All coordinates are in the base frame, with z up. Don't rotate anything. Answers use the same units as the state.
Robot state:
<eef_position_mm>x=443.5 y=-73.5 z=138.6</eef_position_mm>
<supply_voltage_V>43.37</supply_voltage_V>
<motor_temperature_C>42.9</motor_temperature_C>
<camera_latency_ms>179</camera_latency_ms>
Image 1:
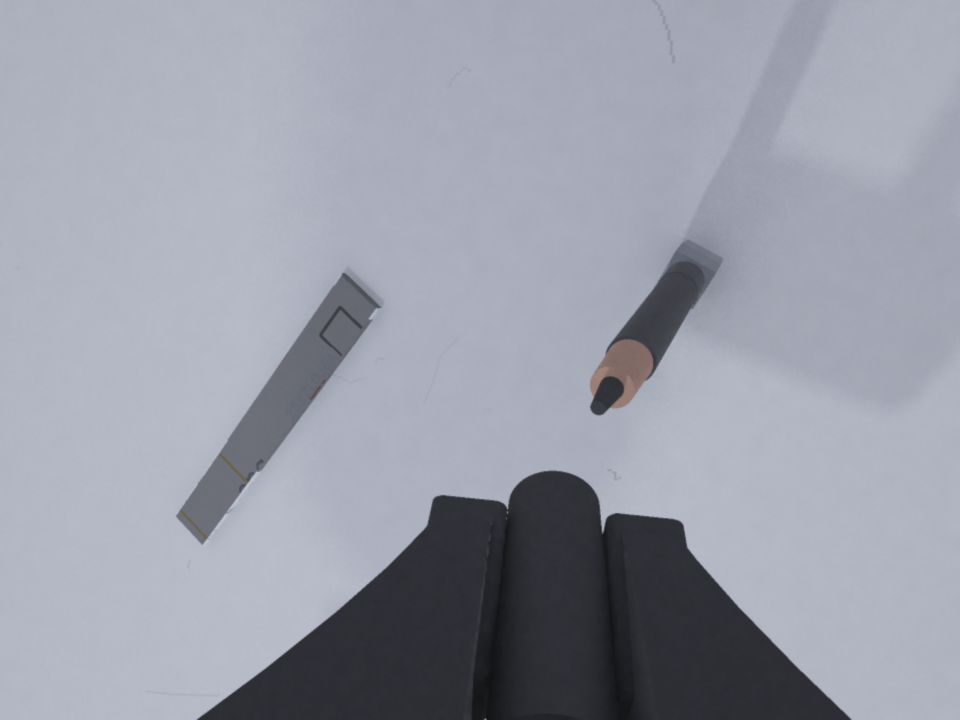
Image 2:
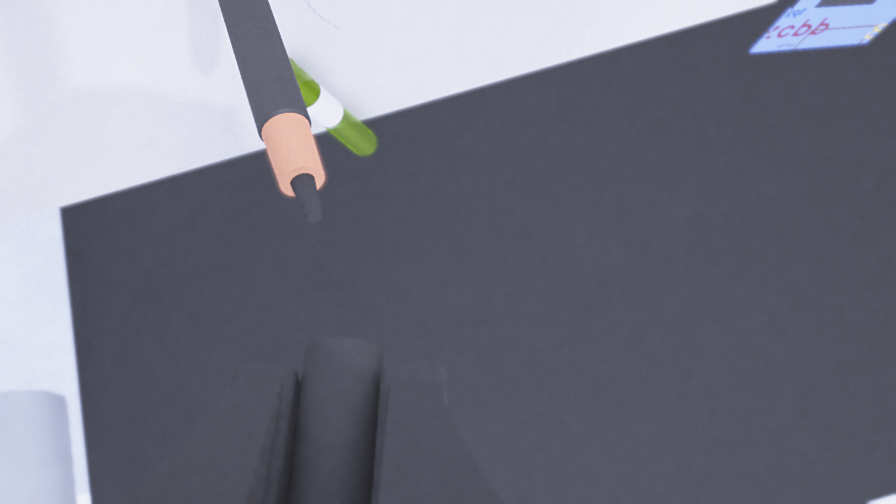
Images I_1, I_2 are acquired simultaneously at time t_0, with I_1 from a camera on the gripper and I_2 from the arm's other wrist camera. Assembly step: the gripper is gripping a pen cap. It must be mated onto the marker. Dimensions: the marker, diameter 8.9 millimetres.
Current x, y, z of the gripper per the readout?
x=443.5 y=-73.5 z=138.6
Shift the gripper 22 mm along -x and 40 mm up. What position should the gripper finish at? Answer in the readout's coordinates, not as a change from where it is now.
x=421.5 y=-73.5 z=178.6
